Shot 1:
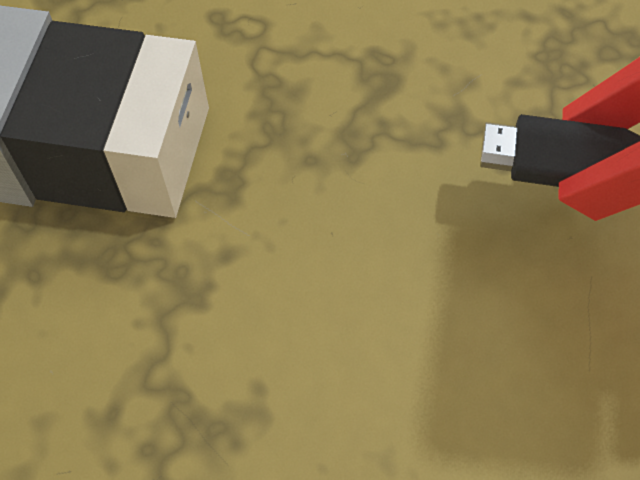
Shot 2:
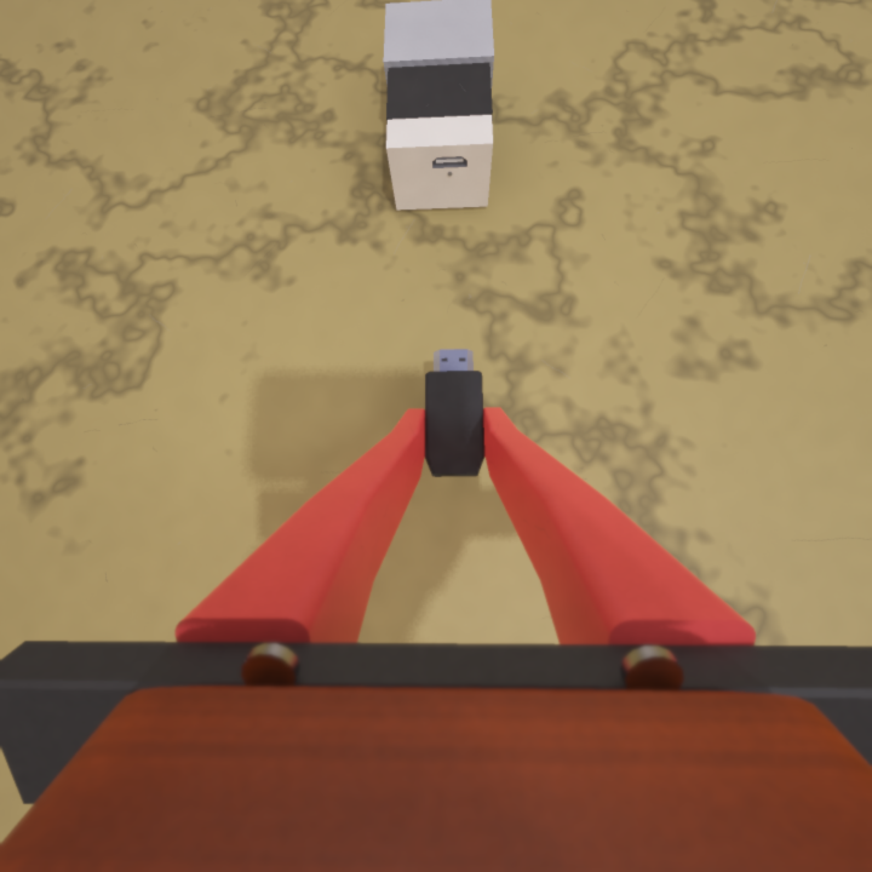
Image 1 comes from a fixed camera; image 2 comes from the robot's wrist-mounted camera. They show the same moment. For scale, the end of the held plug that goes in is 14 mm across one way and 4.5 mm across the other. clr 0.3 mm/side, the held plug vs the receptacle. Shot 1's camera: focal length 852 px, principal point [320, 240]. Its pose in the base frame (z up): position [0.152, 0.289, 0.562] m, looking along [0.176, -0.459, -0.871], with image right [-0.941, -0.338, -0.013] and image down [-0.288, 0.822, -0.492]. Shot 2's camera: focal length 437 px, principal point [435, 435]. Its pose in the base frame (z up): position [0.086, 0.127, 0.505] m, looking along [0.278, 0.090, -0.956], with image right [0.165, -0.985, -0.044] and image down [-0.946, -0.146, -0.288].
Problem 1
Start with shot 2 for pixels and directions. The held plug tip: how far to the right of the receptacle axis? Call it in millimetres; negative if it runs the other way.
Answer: 0.1
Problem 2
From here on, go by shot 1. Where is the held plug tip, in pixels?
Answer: [482, 142]
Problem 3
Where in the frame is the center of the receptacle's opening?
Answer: [184, 103]
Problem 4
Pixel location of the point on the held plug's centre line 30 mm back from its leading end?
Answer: [590, 157]
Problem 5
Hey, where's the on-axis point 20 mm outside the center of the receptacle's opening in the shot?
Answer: [251, 111]
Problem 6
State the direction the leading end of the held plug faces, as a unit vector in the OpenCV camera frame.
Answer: [-0.98, -0.15, 0.10]
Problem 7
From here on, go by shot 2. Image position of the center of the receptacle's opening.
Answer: [449, 162]
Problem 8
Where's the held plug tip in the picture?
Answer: [453, 351]
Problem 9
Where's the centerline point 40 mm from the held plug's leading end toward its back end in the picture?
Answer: [454, 460]
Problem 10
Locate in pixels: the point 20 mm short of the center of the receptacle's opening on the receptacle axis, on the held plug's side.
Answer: [450, 200]
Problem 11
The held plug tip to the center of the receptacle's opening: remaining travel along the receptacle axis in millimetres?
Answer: 87.3 mm
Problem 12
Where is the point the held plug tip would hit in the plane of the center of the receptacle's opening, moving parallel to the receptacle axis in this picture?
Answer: [450, 162]
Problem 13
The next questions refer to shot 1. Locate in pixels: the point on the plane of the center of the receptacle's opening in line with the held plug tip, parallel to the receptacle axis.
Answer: [184, 102]
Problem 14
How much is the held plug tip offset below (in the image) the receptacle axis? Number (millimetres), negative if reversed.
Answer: -0.1
